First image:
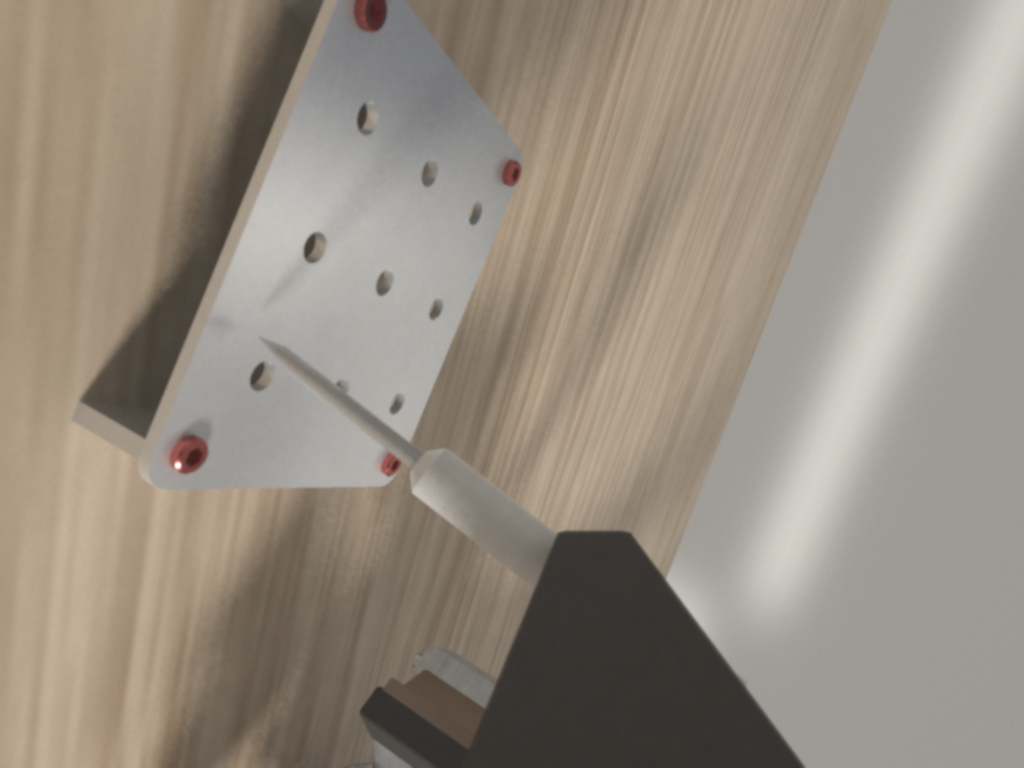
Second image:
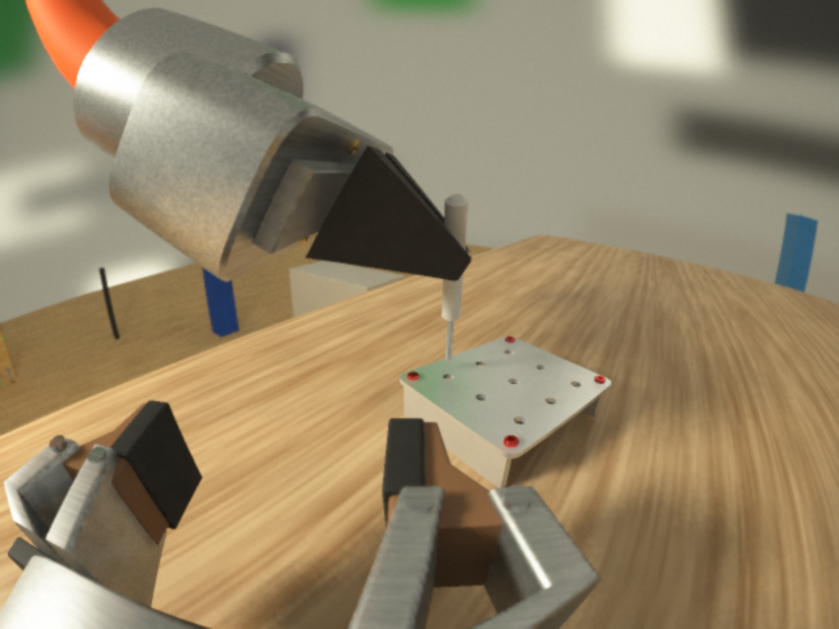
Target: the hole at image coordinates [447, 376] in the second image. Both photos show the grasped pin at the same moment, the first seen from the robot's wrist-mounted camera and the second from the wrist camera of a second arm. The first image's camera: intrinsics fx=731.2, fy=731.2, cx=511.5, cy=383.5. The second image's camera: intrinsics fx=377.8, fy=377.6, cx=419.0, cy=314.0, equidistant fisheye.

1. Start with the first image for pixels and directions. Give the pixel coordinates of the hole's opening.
x=262, y=376

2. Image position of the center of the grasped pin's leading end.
x=259, y=337

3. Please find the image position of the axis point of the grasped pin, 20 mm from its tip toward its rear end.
x=371, y=425

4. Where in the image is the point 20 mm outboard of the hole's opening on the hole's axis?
x=368, y=428

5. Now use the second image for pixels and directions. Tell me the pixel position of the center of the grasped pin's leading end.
x=448, y=363

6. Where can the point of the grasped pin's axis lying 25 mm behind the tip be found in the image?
x=450, y=323

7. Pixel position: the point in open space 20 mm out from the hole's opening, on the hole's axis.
x=450, y=335

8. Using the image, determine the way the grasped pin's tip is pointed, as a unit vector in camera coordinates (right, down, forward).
[0.02, 0.74, 0.68]

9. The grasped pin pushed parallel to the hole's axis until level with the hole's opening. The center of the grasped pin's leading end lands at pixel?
x=447, y=367

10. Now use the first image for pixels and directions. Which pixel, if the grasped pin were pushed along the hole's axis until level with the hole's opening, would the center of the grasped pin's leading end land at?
x=247, y=331

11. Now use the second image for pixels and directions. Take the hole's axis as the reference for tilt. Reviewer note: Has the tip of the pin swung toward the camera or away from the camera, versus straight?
The tip has swung 21.8° away from the camera.

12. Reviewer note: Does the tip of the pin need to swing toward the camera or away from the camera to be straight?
The tip needs to swing 21.8° toward the camera.

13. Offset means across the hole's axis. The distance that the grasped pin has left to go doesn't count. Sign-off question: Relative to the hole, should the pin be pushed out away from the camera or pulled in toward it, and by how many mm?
In toward the camera, 8.7 mm

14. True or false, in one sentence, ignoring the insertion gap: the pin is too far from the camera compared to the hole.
True, it is too far from the camera.
